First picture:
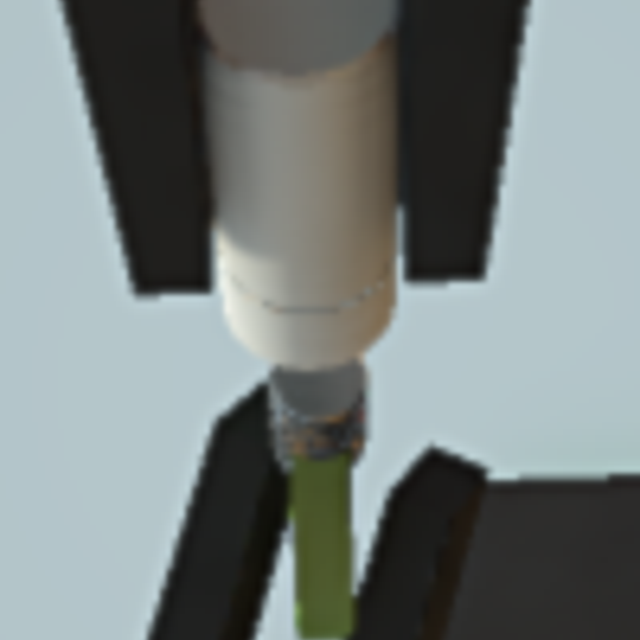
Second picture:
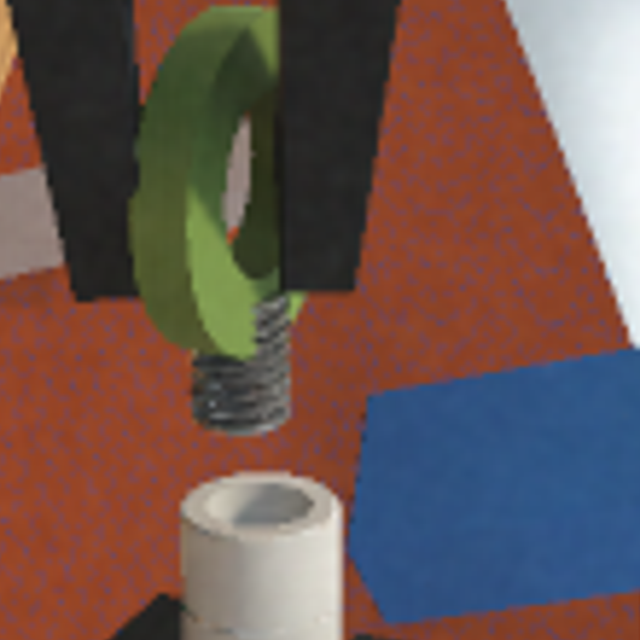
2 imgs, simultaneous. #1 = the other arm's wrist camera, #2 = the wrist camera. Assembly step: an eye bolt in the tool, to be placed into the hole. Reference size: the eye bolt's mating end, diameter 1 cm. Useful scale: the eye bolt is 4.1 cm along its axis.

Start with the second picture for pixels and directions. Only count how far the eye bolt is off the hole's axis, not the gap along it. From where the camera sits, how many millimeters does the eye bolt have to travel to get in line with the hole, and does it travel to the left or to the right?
1.7 mm, to the right
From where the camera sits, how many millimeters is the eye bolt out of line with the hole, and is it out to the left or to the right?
1.7 mm, to the left
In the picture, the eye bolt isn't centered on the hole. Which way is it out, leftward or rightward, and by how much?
Leftward, 1.7 mm
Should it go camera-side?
No.
